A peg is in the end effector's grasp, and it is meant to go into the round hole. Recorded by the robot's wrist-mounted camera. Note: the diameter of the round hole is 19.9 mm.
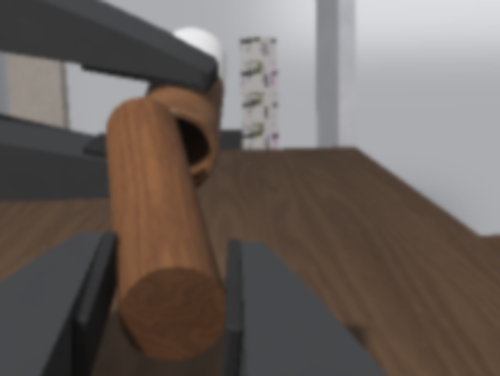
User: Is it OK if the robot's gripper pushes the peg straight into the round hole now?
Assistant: Not yet. Swing the peg's rear end 9 degrees left and 6 degrees farther from the camera, pivoting on its tip. Shift the peg 9.2 mm right and 7.4 mm farther from the camera. Then slide it straight in.

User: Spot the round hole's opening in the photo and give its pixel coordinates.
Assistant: (173, 151)

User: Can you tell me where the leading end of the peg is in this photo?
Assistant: (142, 132)

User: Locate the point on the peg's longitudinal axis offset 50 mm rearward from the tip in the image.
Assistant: (156, 214)

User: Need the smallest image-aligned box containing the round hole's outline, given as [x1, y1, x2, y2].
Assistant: [137, 116, 210, 183]

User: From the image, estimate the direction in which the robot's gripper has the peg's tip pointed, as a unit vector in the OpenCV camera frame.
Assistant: [-0.19, -0.46, 0.87]

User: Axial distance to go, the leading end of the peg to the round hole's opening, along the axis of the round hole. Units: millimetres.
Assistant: 9.6 mm

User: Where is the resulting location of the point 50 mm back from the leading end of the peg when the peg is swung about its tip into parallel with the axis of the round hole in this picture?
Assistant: (113, 228)

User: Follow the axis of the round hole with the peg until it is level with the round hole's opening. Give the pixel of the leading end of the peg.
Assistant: (146, 117)
